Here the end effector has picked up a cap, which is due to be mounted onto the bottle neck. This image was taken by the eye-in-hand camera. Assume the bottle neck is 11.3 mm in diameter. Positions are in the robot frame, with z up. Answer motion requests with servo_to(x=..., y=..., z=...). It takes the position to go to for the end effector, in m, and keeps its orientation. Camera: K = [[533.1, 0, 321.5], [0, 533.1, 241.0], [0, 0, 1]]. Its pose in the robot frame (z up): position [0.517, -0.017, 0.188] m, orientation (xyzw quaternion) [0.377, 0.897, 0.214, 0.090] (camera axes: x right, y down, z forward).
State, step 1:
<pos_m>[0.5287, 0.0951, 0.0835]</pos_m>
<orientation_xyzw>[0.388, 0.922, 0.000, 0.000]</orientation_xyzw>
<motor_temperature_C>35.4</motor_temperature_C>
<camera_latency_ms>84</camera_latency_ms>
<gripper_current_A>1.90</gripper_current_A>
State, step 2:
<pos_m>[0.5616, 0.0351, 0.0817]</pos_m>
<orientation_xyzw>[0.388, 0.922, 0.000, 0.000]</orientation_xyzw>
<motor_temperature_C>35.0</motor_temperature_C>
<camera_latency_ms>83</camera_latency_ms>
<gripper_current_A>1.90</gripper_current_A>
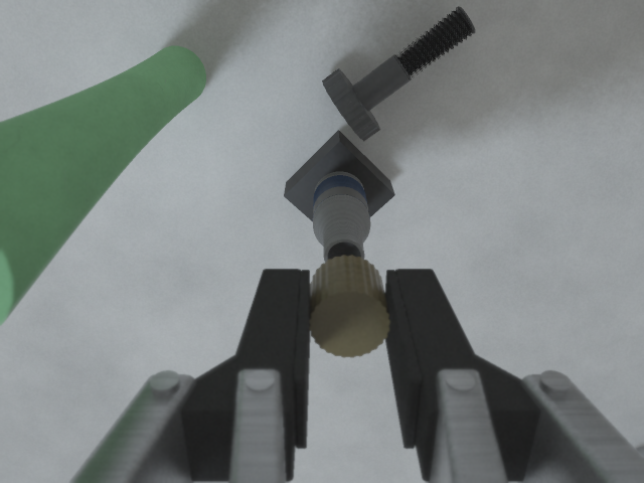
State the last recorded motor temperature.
35.0 C

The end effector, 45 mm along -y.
servo_to(x=0.5616, y=-0.0099, z=0.0817)

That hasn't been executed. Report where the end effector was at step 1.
[0.5287, 0.0951, 0.0835]
